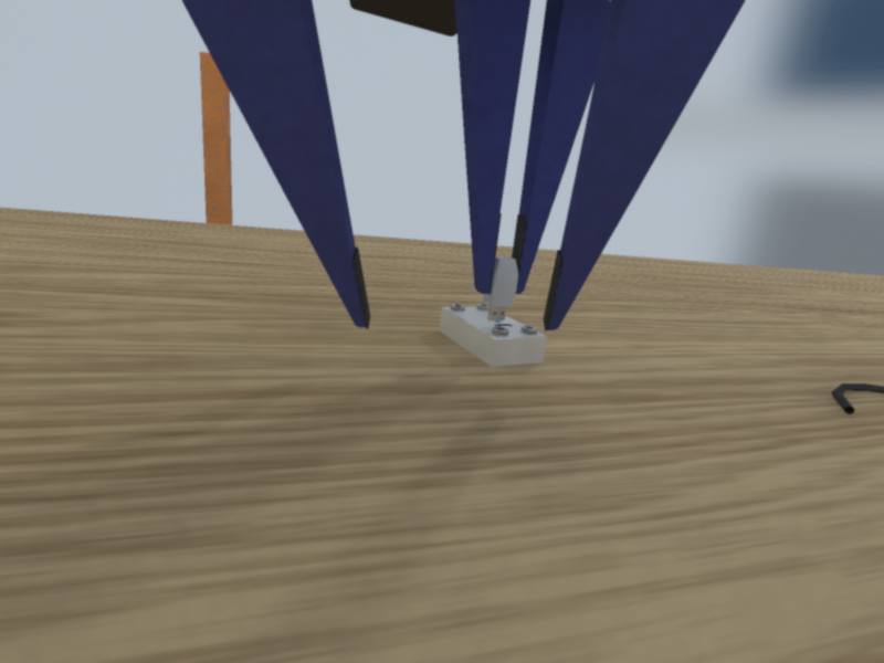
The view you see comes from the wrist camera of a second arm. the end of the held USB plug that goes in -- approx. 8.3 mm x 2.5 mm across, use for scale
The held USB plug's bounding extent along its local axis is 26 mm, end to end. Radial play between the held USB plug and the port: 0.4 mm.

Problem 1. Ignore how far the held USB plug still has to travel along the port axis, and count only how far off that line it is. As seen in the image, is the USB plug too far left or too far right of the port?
Too far left

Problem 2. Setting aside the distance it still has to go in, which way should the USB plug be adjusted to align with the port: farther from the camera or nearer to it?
Farther

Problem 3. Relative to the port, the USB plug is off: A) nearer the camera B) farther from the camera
A
